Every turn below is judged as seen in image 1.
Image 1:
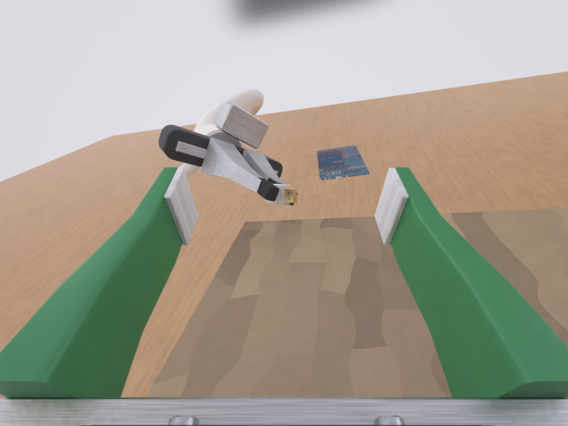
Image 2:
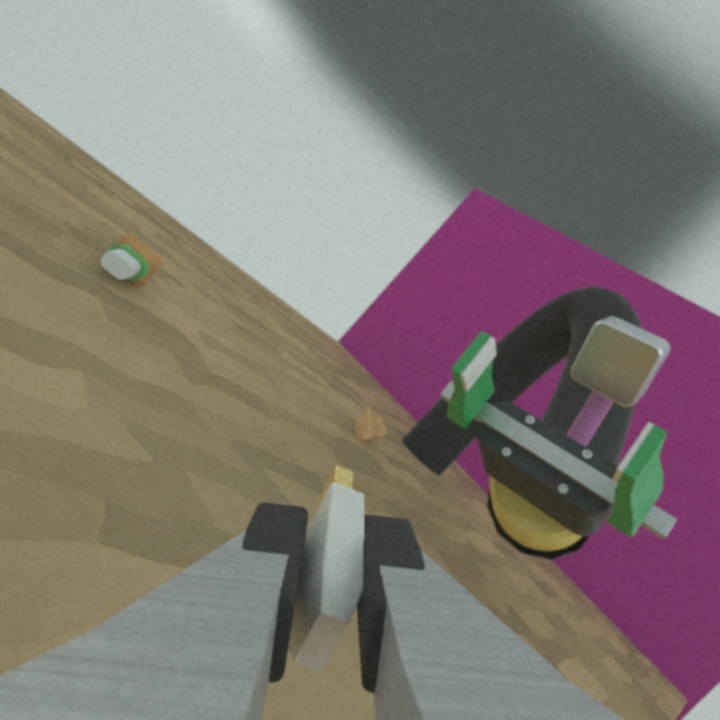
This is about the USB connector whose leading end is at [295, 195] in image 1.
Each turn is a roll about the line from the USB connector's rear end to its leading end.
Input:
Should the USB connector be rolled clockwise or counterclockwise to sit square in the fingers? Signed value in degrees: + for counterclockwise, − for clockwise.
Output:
-17
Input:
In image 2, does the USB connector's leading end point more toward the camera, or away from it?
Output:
away
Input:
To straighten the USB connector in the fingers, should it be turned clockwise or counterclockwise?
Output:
clockwise
